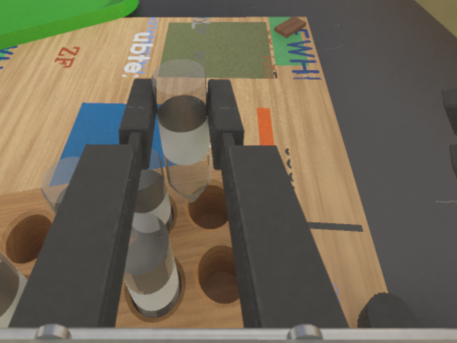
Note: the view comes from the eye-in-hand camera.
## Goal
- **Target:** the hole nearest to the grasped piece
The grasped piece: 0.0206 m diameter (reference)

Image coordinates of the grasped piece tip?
[191, 197]

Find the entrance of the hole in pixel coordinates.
[209, 204]

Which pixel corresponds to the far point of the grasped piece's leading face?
[191, 192]

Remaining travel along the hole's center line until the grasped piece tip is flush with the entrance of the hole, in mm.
6.4 mm

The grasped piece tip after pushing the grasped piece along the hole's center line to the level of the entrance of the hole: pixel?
[192, 203]

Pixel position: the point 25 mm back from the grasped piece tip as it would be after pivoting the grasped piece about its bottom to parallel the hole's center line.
[188, 169]

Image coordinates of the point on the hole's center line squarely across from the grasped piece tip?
[209, 197]

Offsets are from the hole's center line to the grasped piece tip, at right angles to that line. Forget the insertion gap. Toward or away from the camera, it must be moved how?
Toward the camera

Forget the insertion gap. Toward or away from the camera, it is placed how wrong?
Too far away from the camera

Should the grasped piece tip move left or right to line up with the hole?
right

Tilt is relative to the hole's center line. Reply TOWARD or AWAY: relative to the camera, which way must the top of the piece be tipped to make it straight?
TOWARD

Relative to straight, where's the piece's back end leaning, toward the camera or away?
It's leaning away from the camera.

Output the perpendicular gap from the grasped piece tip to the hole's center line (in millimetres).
8.9 mm
